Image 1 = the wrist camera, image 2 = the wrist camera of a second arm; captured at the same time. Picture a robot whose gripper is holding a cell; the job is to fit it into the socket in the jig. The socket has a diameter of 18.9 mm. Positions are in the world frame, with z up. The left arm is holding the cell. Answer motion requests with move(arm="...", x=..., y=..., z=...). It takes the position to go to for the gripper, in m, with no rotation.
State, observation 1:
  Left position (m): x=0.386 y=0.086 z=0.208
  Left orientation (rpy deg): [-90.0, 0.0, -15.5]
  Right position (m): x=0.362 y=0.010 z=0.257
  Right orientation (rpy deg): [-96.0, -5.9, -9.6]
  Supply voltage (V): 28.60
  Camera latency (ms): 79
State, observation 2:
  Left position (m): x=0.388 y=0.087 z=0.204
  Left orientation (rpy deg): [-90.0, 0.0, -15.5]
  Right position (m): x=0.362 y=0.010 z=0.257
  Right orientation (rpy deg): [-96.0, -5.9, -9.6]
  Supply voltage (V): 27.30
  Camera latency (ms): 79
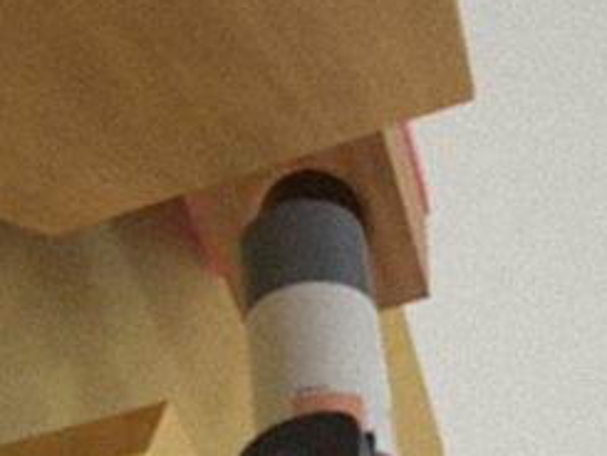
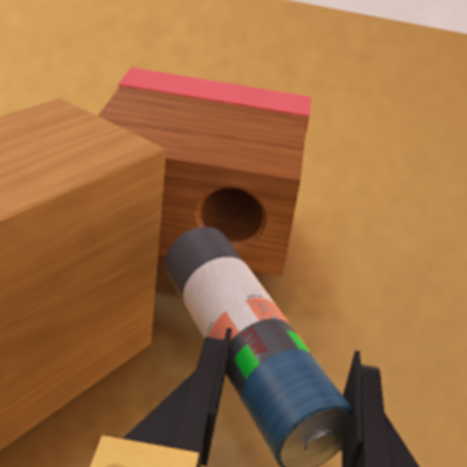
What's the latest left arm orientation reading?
[-90.0, 0.0, -15.5]
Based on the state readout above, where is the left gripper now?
x=0.388 y=0.087 z=0.204
